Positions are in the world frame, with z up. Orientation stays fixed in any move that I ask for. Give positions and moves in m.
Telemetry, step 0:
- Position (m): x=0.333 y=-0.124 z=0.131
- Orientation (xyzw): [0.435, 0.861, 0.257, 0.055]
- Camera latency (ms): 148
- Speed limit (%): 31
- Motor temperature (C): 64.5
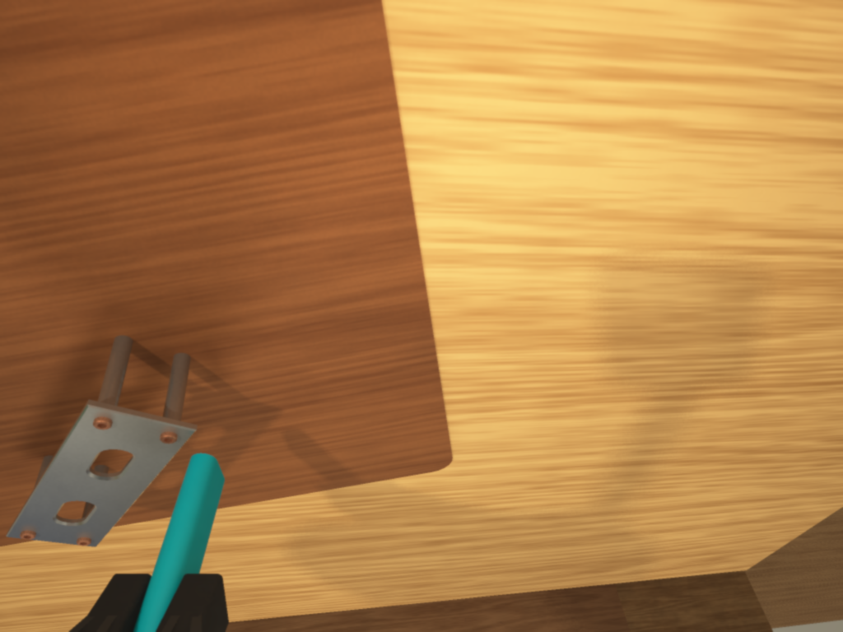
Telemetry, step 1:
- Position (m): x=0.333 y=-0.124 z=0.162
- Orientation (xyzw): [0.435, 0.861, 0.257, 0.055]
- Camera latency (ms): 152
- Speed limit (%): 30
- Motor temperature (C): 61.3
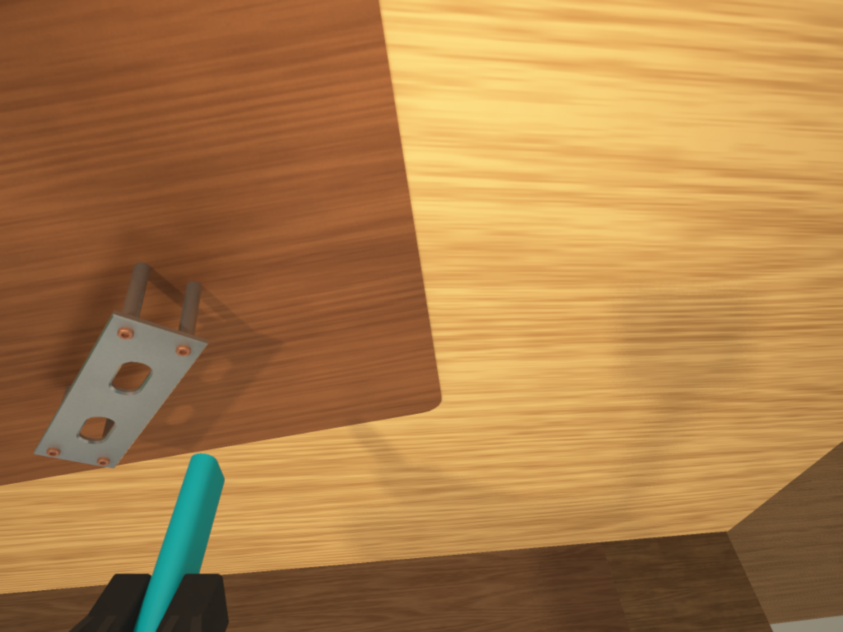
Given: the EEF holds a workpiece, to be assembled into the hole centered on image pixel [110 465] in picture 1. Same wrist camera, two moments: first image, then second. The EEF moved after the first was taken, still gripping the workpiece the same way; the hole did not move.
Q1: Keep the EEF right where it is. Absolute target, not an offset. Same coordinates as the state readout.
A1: x=0.333 y=-0.124 z=0.162
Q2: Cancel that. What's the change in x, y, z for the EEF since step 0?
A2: x=0.000 y=0.000 z=0.031
